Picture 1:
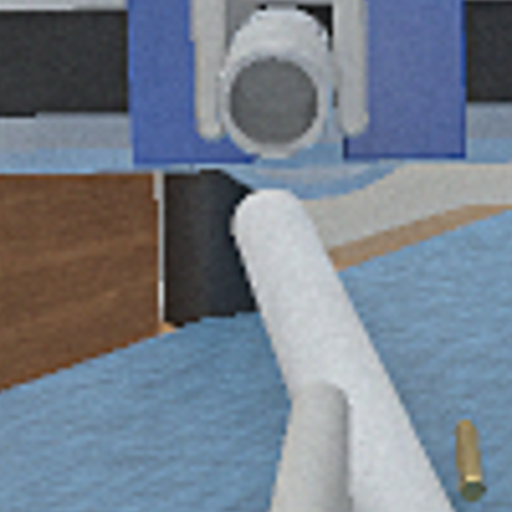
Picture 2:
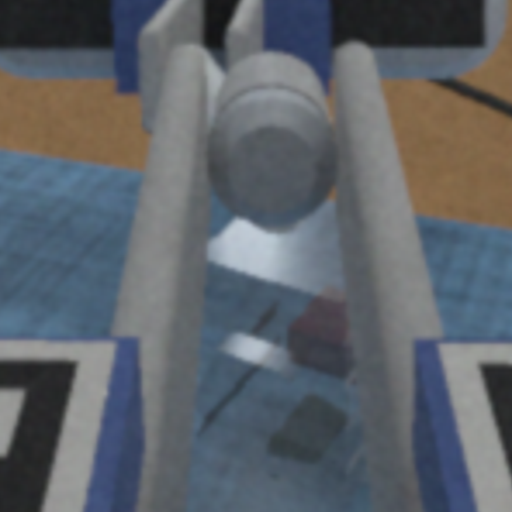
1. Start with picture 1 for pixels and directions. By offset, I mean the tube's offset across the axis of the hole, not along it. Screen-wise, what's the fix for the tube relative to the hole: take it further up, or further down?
Take it further up on the screen.
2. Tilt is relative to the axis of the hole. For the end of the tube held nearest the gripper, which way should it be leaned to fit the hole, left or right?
left
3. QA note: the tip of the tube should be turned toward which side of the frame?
Right
